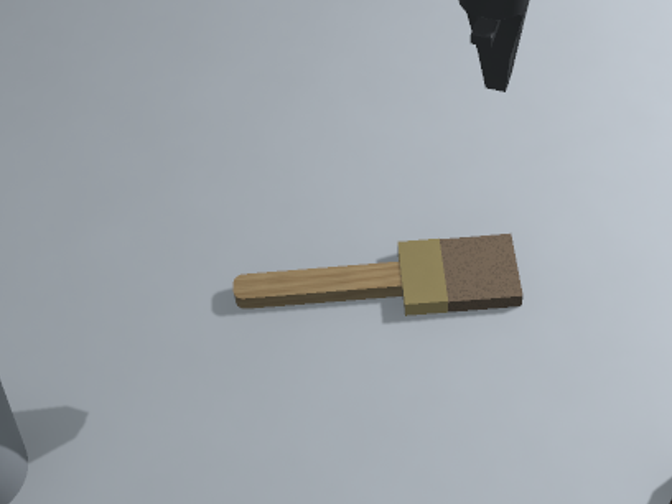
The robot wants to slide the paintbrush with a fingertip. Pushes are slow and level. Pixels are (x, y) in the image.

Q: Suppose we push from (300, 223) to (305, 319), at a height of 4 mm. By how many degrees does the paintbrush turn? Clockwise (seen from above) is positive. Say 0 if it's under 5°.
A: -23

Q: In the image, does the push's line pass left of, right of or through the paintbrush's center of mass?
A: Left of it
